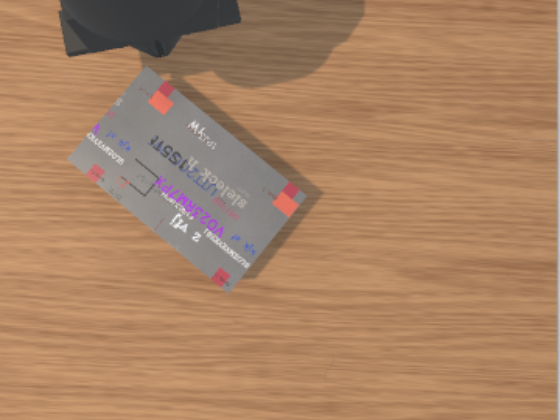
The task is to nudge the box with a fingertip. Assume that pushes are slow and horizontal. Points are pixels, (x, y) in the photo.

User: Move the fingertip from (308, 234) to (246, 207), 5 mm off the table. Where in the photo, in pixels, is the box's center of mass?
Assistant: (188, 179)

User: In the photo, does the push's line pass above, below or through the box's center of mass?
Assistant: Through it

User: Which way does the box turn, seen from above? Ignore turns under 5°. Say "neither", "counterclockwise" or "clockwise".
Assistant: neither
